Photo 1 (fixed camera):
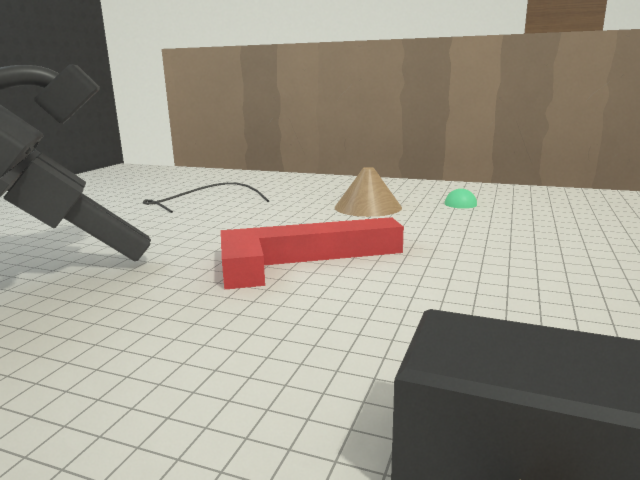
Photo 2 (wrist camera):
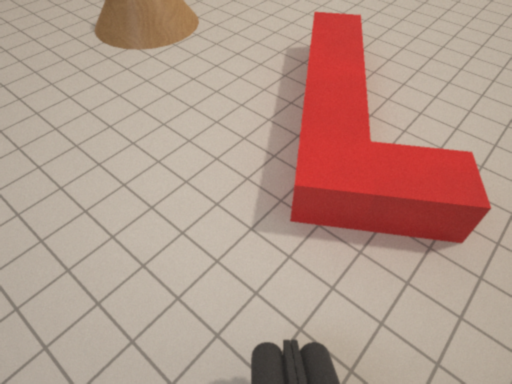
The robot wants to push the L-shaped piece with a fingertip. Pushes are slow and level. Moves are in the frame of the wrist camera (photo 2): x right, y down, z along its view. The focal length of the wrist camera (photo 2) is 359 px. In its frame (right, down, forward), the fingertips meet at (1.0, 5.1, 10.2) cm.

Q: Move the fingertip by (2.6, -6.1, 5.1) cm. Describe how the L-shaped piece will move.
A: It slides along with almost no turn.

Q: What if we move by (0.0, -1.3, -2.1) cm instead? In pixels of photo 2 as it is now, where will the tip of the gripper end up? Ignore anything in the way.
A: (298, 362)

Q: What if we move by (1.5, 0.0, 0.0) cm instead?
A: (343, 372)

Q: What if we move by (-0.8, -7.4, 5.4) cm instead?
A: (259, 140)

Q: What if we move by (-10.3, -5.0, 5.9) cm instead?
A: (46, 194)
